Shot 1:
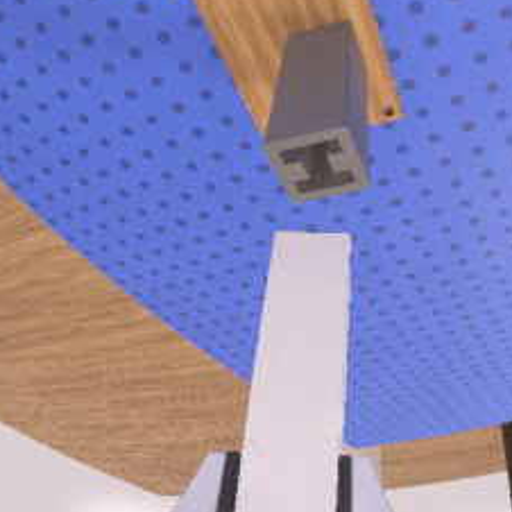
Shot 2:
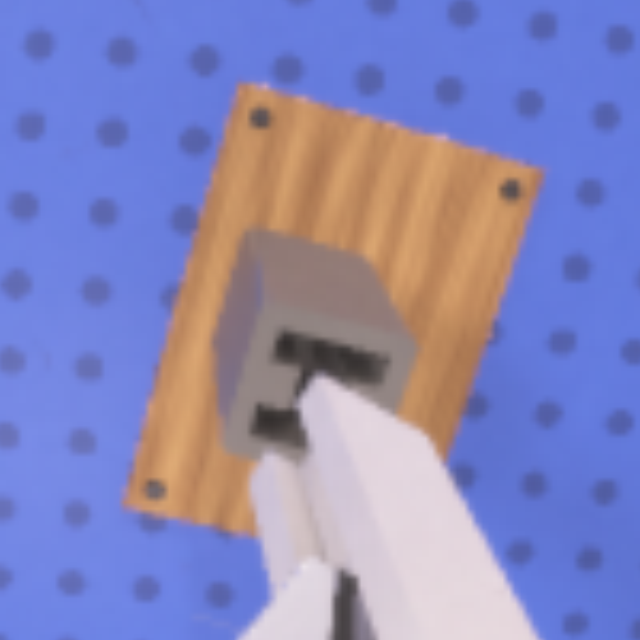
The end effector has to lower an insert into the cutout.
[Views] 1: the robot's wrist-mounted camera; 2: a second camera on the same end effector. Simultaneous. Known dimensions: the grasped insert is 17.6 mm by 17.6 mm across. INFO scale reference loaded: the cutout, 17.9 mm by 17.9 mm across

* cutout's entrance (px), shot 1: (317, 167)
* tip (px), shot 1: (315, 251)
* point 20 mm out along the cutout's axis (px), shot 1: (313, 219)
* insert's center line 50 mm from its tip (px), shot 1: (296, 444)
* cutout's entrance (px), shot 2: (319, 396)
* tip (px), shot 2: (336, 454)
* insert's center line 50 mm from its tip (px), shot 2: (397, 615)
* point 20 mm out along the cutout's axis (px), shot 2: (332, 438)
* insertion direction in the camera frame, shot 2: [-0.14, -0.46, 0.88]
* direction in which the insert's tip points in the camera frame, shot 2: [-0.17, -0.47, 0.87]
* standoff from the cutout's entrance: 30.0 mm
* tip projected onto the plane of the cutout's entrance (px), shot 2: (316, 390)
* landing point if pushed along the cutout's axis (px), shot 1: (320, 169)
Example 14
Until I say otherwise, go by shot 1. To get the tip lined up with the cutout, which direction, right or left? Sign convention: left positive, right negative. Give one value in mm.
0.9
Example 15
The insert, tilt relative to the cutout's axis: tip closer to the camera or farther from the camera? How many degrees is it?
closer, 1 deg
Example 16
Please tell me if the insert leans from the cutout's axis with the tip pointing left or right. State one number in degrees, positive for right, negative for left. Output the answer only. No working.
2
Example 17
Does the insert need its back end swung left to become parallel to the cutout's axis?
no
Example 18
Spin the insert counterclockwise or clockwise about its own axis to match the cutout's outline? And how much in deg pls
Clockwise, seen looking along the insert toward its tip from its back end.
counterclockwise, 16 deg
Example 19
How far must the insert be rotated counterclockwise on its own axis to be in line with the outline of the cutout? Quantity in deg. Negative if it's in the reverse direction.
16
